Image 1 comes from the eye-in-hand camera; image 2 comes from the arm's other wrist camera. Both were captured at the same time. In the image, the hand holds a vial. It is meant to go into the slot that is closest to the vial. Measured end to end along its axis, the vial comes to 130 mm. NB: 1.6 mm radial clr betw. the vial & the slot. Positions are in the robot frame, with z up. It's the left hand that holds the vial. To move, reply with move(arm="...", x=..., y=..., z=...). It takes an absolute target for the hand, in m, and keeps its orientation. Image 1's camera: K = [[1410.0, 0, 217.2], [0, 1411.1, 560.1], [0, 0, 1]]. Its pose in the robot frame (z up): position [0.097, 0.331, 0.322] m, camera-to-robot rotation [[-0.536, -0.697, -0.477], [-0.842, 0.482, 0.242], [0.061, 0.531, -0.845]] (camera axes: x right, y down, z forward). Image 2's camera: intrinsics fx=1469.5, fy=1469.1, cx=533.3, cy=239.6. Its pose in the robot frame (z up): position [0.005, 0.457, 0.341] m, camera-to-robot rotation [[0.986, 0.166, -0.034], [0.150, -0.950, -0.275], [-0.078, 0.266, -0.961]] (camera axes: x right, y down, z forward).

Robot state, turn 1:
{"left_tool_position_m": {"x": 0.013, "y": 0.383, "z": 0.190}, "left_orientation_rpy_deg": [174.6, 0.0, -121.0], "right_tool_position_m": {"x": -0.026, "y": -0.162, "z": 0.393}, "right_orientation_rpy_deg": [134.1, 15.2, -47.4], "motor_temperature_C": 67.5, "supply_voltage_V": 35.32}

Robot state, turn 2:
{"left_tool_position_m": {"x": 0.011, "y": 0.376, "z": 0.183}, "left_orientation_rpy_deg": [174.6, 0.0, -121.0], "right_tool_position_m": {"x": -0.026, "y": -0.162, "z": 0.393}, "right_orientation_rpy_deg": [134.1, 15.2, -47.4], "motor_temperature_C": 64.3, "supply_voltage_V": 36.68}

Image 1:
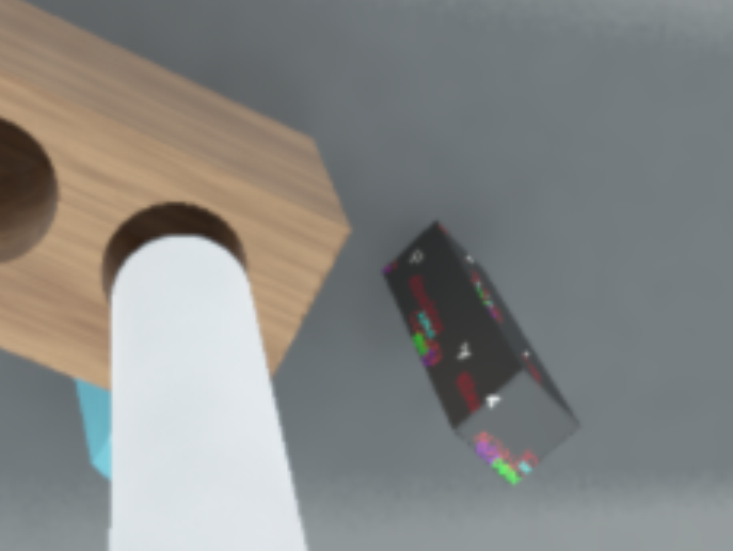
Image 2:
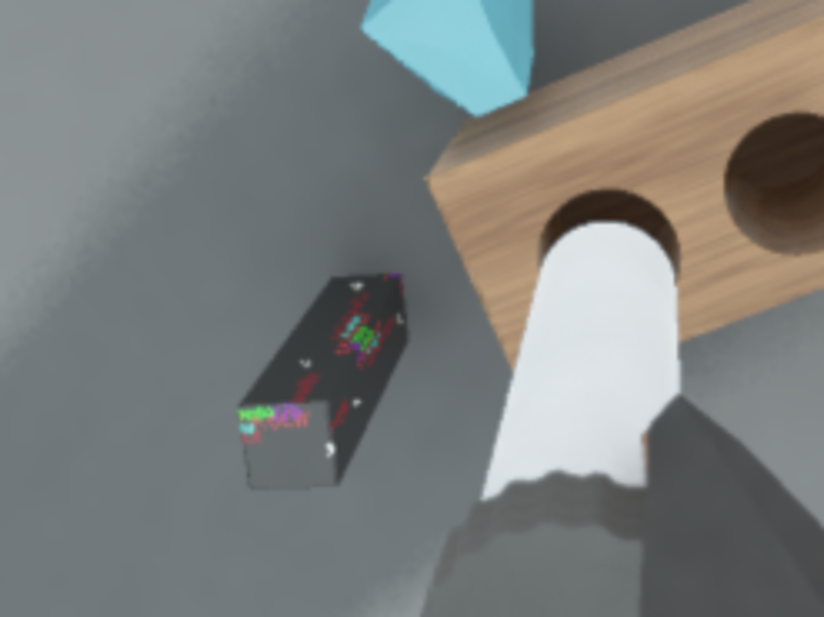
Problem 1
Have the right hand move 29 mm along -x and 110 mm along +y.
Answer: move(arm="right", x=-0.055, y=-0.052, z=0.393)
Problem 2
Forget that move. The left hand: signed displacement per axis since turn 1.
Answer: {"x": -0.002, "y": -0.007, "z": -0.007}
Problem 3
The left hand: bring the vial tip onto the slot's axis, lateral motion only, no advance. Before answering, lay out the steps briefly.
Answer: Now at {"x": 0.011, "y": 0.376, "z": 0.183}
Move by {"x": 0.000, "y": 0.001, "z": 0.000}
x: 0.011 + 0.000 = 0.011
y: 0.376 + 0.001 = 0.377
z: 0.183 + 0.000 = 0.183
=> move(arm="left", x=0.011, y=0.377, z=0.183)
